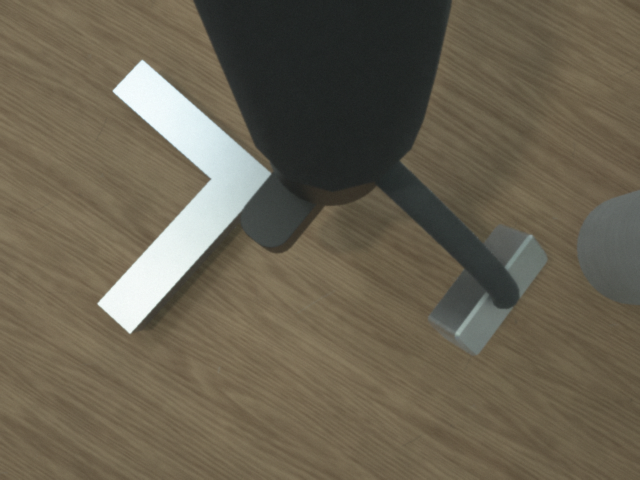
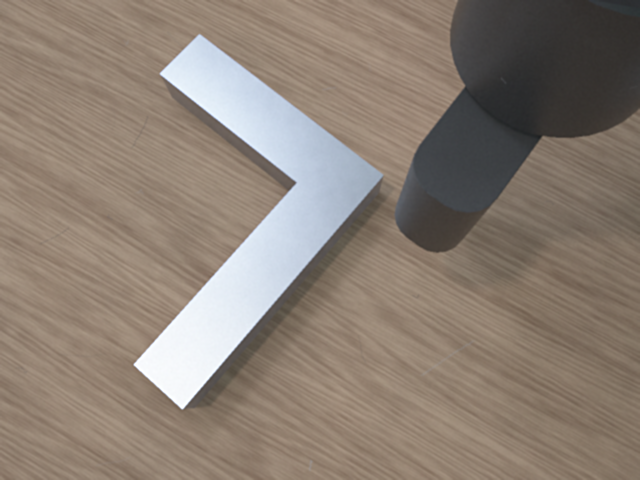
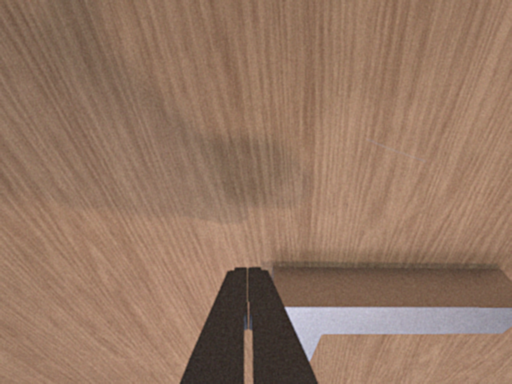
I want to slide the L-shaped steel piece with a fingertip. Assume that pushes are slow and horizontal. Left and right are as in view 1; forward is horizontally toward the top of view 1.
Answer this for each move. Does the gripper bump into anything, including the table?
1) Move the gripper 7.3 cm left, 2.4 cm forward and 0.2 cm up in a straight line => No.
